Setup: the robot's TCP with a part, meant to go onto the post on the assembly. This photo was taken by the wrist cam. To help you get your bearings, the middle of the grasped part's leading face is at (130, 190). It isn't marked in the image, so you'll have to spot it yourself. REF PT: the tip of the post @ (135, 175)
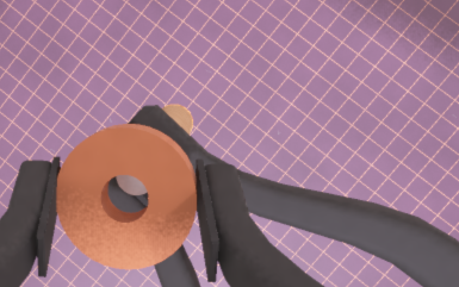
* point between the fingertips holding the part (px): (127, 175)
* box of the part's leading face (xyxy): [64, 124, 197, 256]
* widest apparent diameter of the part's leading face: 135 px
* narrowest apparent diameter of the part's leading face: 130 px
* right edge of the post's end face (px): (156, 175)
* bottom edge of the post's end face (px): (135, 195)
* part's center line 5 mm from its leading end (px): (126, 195)
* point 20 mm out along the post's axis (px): (122, 193)
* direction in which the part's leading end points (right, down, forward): [0.19, -0.03, 0.98]

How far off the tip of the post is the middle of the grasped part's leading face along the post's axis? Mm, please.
Unclear when looking along the axis: probably 1 to 16 mm. A look from the side would settle it.
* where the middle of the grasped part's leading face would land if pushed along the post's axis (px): (133, 185)

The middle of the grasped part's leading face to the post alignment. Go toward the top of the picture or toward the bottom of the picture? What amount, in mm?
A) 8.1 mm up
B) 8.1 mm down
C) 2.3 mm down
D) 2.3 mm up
D

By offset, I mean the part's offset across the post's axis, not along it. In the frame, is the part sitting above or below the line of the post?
Below

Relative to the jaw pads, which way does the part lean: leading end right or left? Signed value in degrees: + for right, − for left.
7
